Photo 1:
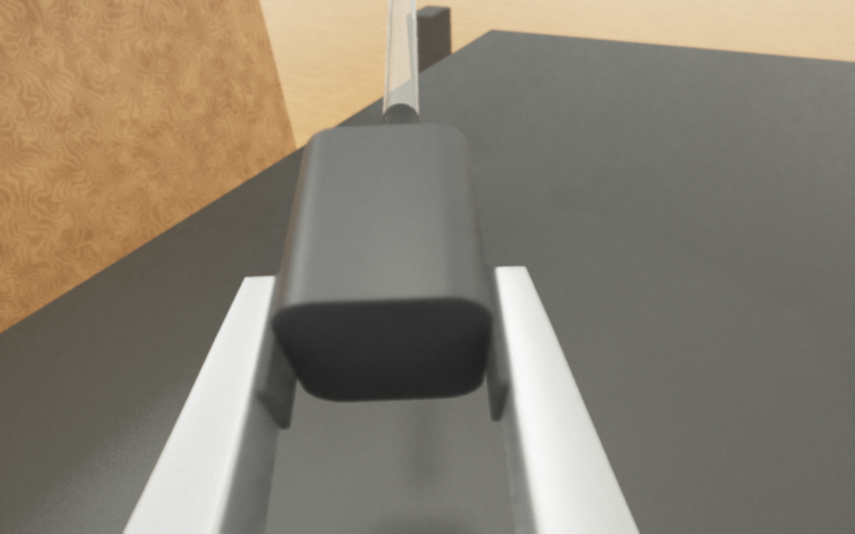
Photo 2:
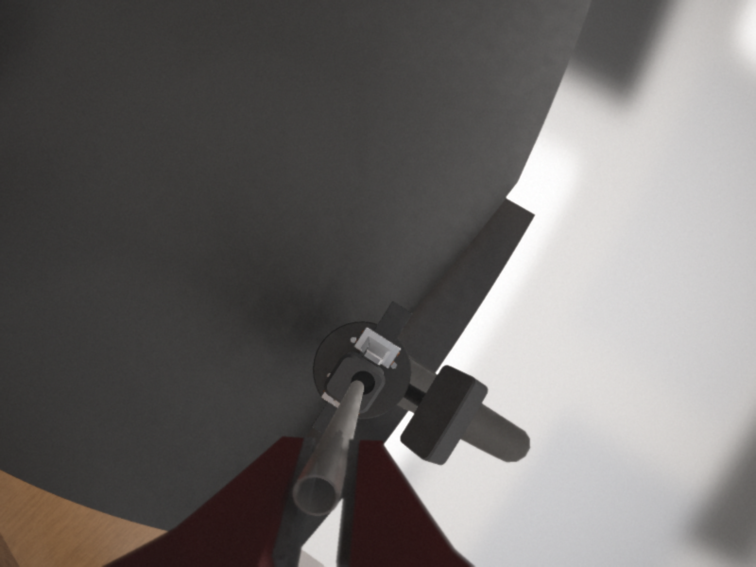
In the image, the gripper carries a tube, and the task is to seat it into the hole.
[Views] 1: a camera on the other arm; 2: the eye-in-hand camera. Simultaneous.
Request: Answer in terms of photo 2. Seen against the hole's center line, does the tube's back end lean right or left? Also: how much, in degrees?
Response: 0 degrees
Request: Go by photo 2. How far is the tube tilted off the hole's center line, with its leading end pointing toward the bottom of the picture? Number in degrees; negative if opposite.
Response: 0
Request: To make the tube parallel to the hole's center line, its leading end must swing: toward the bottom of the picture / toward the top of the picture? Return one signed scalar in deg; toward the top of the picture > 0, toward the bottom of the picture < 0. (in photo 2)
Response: 0
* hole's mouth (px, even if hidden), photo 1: [409, 169]
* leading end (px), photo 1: [400, 118]
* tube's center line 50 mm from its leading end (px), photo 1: [402, 3]
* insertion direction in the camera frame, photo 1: [0.03, 0.79, -0.62]
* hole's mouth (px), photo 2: [362, 382]
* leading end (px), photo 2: [356, 387]
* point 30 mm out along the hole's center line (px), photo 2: [360, 390]
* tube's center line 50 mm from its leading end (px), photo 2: [350, 404]
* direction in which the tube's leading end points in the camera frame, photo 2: [-0.01, 0.15, 0.99]
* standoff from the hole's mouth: 17.3 mm
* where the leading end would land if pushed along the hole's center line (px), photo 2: [358, 383]
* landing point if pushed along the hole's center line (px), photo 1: [400, 178]
